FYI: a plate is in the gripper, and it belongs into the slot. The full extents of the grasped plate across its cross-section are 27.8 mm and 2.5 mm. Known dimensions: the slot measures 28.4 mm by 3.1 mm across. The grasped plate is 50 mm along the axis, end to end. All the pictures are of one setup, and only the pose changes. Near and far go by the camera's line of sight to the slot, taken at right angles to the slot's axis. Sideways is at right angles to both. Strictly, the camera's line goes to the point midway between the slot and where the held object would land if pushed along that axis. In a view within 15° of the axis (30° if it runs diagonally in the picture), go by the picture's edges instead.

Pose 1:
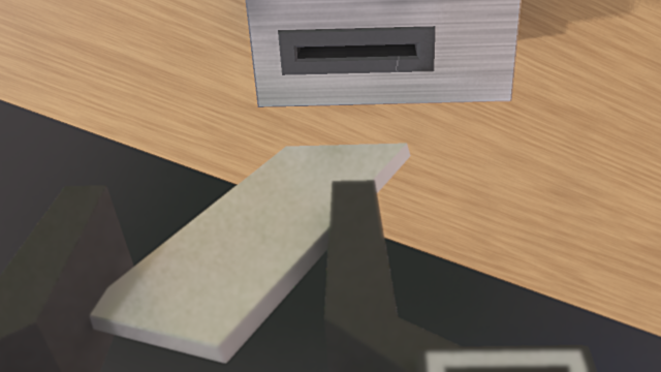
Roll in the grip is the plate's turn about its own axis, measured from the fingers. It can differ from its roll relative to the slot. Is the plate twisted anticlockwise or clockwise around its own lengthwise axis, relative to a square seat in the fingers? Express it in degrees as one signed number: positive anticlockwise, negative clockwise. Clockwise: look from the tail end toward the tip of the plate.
16
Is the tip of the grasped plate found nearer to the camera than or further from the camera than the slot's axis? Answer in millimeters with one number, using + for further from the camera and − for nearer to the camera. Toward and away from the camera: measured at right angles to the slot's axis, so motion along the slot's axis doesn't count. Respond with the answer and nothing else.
5.5
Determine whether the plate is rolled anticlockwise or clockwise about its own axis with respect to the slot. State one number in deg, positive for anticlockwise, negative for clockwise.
17
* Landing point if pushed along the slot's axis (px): (348, 73)

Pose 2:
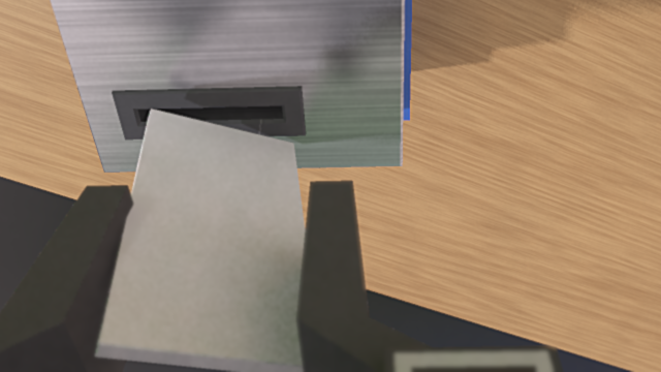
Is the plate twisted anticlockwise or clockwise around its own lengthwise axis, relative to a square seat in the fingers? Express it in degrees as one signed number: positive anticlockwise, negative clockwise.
-25
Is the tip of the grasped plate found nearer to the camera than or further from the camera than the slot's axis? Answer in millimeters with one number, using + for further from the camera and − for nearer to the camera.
0.1
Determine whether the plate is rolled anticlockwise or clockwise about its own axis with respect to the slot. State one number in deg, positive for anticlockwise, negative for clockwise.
-25
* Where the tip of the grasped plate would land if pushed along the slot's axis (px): (226, 121)

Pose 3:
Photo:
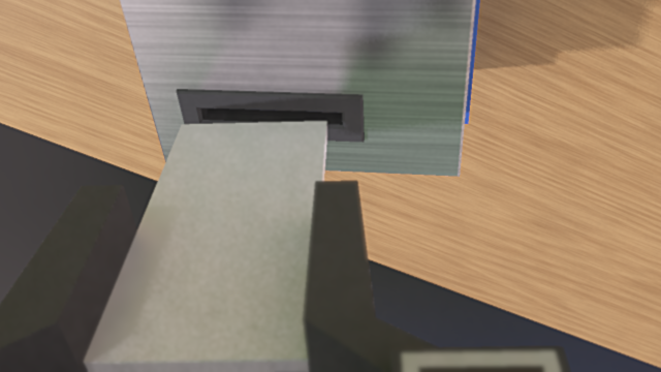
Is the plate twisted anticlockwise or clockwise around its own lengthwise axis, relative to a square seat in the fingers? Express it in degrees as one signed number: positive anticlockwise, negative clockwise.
0
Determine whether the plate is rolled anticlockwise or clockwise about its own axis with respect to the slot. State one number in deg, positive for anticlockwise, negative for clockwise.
0
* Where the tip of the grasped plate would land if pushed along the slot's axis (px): (259, 116)

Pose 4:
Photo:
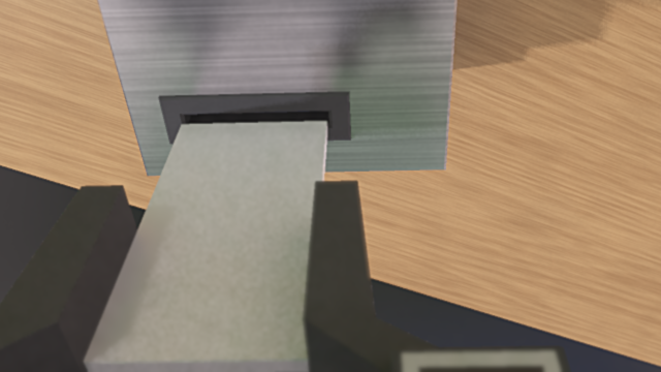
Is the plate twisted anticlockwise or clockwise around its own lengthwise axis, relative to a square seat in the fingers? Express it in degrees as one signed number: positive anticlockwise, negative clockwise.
0
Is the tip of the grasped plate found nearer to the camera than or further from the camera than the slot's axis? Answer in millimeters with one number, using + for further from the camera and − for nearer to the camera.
0.0
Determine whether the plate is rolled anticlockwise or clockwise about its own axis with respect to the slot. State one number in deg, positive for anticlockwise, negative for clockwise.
0
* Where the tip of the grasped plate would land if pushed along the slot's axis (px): (256, 120)

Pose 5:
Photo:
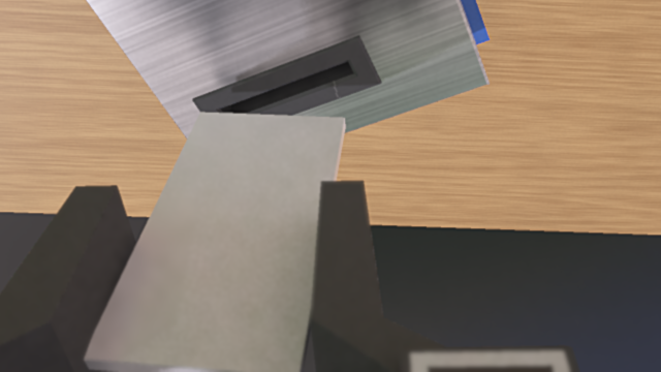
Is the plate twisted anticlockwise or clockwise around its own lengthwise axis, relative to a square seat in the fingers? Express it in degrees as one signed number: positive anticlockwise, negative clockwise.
0
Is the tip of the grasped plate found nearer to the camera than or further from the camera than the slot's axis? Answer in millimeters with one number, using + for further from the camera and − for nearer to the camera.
1.7
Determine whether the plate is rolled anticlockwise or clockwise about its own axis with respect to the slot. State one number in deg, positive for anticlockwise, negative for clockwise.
-21
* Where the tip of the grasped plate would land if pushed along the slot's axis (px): (276, 98)

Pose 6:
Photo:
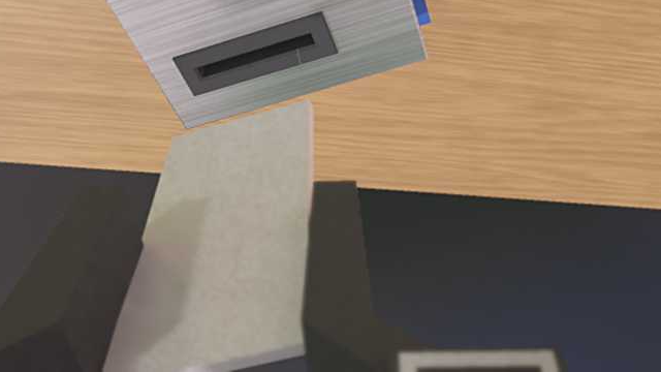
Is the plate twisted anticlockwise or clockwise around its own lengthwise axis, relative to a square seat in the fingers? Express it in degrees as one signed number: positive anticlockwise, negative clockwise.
15
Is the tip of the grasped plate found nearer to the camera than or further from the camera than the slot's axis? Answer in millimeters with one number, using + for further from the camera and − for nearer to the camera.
-2.3
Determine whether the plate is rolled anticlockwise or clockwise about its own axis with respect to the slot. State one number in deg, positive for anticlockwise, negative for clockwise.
-1
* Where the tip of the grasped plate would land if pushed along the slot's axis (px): (255, 48)

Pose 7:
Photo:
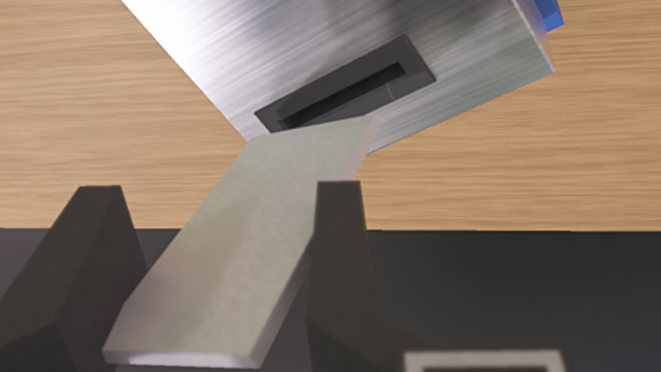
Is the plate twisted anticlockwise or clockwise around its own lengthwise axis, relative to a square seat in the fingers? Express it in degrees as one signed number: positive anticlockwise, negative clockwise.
22
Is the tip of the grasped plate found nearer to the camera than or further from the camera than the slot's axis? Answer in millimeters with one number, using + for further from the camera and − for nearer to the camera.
4.0
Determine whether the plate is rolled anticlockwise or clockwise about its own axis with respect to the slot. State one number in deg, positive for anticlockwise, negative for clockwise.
-10
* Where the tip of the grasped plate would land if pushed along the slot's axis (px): (320, 110)

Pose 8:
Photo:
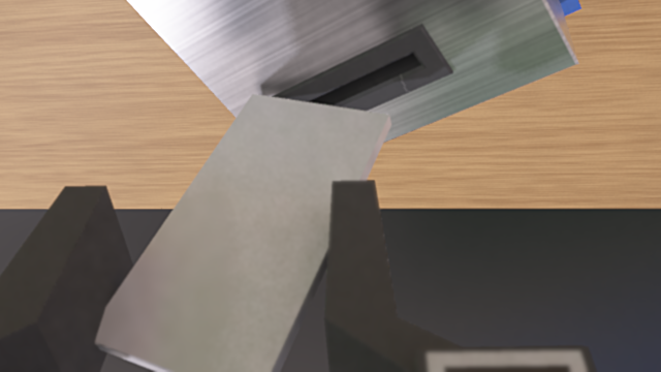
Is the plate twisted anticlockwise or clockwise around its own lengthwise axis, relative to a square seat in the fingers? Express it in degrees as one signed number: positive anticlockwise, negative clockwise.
9
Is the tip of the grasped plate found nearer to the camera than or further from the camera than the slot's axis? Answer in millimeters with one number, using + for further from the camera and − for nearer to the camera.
2.4
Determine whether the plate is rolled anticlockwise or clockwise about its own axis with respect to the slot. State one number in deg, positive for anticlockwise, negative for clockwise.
-25
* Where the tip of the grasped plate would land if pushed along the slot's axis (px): (323, 94)
